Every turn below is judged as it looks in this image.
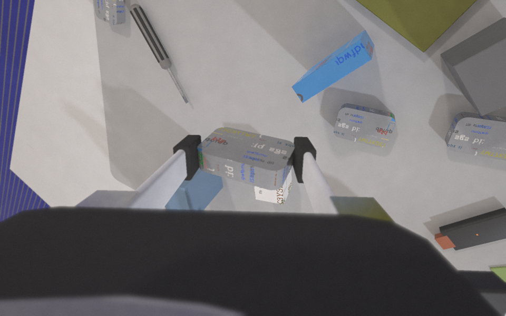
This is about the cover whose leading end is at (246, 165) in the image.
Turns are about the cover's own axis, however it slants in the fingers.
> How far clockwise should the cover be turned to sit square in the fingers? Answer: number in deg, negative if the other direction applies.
-20
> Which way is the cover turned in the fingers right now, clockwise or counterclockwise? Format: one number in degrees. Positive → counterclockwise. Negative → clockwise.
-20
